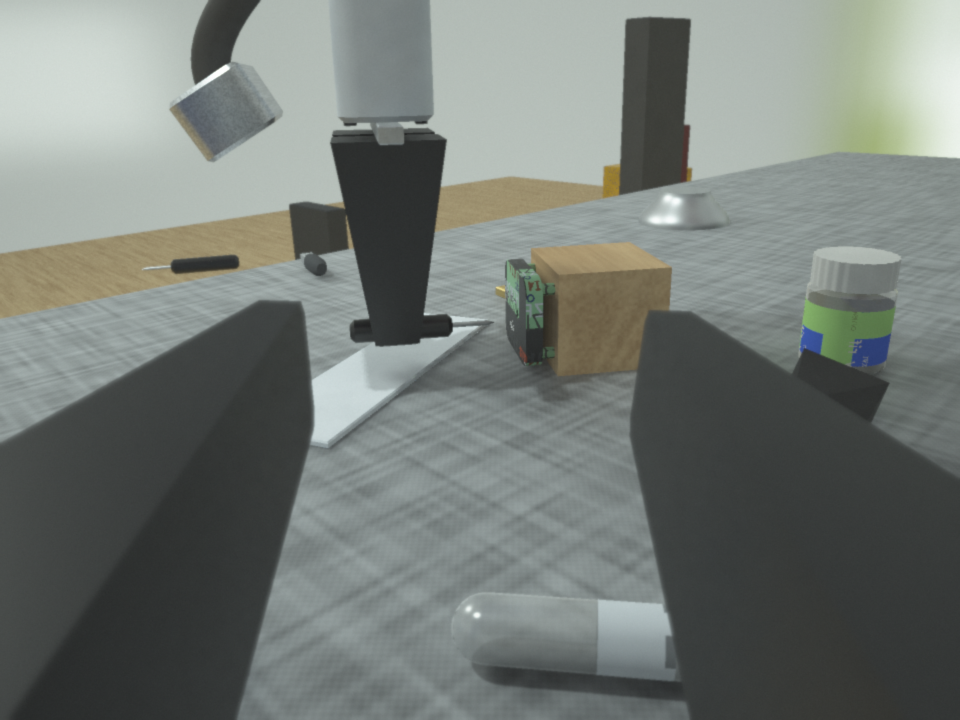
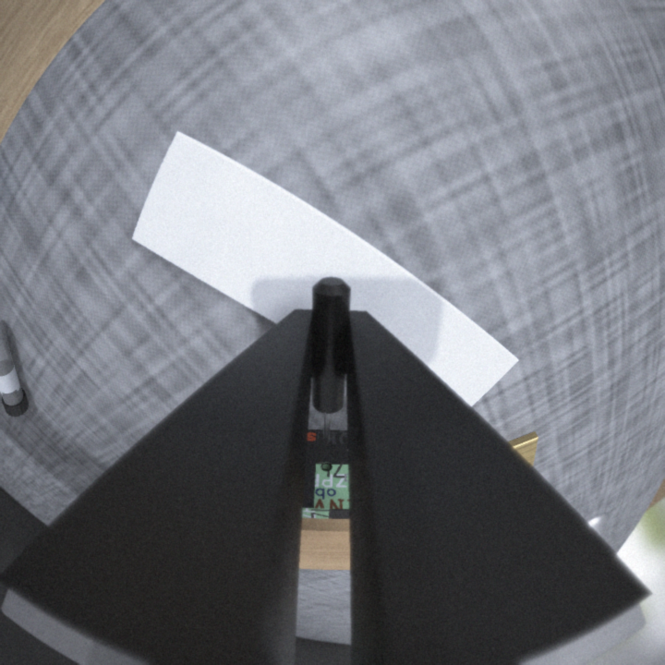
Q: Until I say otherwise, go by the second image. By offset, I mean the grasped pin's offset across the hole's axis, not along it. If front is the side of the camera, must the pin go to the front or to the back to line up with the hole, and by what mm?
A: To the front, 3 mm.
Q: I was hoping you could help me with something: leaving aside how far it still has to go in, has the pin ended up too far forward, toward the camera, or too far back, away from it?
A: back
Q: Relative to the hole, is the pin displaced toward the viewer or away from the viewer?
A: Away from the viewer
